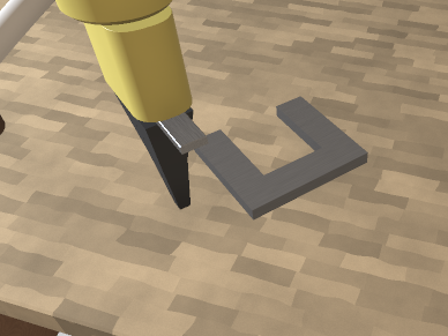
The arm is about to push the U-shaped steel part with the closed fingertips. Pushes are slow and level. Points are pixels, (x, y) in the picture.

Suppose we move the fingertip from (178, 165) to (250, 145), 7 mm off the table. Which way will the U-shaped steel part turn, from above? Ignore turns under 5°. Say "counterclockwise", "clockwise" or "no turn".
clockwise
